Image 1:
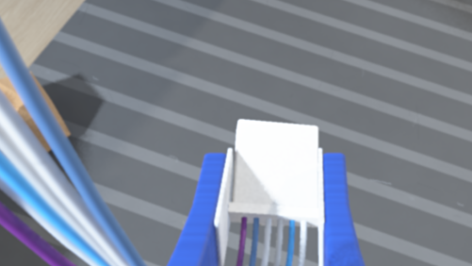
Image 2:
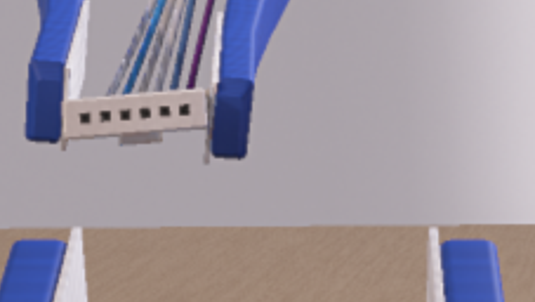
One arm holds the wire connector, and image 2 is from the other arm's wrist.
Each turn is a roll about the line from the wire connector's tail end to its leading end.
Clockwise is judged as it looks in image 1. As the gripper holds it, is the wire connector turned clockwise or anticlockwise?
clockwise
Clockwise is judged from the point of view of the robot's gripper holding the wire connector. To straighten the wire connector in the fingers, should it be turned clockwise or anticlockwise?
anticlockwise
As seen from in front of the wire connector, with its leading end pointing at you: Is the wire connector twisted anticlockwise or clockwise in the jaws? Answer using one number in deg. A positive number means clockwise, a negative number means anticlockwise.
-10
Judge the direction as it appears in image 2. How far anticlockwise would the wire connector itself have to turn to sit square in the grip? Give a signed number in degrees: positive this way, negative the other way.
-10
